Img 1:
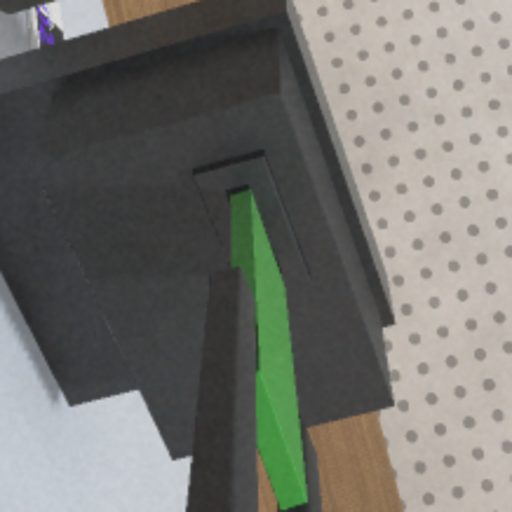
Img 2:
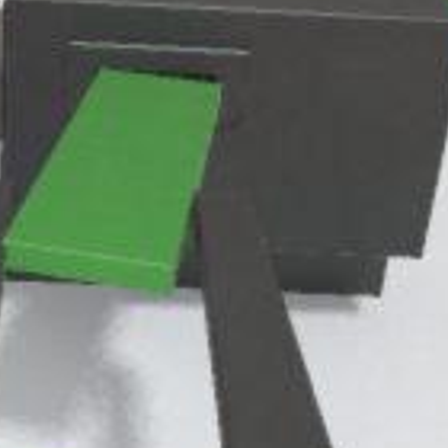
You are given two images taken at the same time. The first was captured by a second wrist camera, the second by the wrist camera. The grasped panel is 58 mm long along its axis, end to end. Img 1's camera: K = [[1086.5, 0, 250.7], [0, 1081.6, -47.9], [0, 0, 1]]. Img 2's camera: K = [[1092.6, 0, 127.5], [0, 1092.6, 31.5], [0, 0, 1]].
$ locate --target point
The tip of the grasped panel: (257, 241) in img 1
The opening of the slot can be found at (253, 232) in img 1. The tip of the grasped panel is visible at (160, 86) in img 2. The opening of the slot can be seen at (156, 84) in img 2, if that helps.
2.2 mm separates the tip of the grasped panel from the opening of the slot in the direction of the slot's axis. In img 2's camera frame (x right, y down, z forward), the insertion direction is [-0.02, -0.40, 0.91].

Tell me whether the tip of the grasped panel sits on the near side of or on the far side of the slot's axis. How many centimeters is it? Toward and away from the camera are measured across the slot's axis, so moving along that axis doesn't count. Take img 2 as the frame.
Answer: 0.05 cm to the near side

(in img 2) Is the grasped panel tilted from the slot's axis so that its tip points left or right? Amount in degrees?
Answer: 10.3° right

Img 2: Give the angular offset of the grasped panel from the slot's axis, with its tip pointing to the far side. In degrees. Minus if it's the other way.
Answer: +6.6

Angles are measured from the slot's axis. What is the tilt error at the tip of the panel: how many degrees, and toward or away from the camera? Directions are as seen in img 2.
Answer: 6.6° away from the camera
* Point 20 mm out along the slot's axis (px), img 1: (254, 308)
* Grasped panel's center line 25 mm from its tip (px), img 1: (262, 311)
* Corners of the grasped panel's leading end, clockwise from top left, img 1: (230, 195), (250, 189), (284, 286), (265, 292)
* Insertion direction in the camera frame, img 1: [0.00, -0.38, 0.92]
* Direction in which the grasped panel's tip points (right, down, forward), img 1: [-0.02, -0.18, 0.98]
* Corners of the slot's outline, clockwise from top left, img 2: (96, 69), (218, 76), (215, 98), (94, 91)
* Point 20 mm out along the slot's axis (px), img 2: (161, 144)
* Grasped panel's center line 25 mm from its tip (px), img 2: (134, 149)
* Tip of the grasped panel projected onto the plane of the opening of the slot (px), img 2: (159, 80)
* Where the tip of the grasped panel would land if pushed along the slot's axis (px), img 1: (257, 233)

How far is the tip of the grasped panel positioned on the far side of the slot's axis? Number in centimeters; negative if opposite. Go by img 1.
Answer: +0.03
